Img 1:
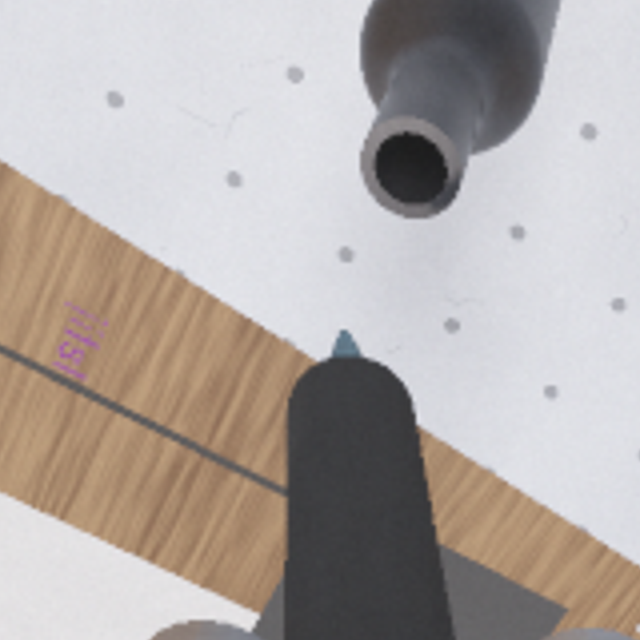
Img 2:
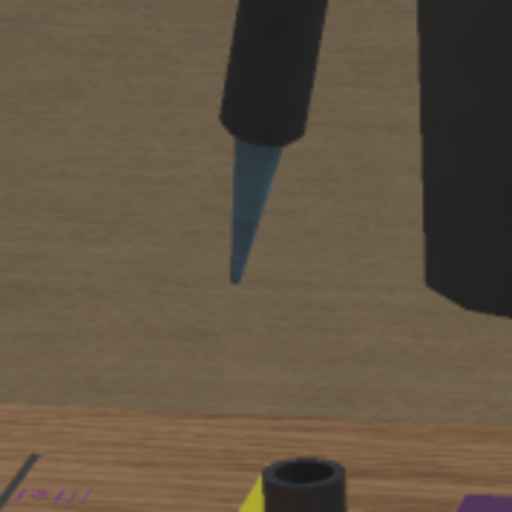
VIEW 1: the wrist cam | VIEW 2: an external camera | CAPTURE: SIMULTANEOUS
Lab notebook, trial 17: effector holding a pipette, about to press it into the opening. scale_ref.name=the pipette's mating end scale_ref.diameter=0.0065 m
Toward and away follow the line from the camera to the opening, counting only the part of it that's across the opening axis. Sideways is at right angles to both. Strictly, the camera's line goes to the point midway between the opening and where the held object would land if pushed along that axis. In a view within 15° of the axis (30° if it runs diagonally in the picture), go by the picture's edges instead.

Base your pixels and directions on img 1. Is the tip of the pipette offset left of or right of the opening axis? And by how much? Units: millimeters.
0 mm

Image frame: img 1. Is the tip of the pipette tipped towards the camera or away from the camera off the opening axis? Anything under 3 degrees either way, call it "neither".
Away

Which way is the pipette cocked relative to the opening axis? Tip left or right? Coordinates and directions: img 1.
Left

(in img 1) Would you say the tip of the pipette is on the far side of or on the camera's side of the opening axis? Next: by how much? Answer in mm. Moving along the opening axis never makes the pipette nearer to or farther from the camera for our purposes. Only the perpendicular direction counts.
Far side, 8 mm

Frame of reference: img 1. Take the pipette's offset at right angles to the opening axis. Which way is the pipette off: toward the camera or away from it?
Away from the camera, 8 mm.
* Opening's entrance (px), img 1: (411, 169)
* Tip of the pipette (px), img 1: (344, 336)
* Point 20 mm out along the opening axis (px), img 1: (382, 244)
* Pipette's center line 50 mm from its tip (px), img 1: (363, 553)
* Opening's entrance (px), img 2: (303, 472)
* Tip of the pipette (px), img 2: (235, 282)
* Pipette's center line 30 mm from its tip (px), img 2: (272, 66)
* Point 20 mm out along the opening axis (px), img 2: (298, 324)
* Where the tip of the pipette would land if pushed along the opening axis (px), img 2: (243, 471)
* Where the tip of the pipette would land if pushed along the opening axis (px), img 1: (384, 232)

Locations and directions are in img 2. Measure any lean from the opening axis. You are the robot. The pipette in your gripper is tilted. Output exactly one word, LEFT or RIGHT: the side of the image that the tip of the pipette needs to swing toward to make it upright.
RIGHT

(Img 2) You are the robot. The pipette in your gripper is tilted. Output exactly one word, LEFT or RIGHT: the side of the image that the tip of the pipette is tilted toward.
LEFT

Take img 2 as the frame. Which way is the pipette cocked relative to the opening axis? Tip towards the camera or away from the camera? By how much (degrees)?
Away, 9 degrees

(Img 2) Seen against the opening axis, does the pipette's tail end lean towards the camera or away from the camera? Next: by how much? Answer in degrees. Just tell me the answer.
Towards, 9 degrees
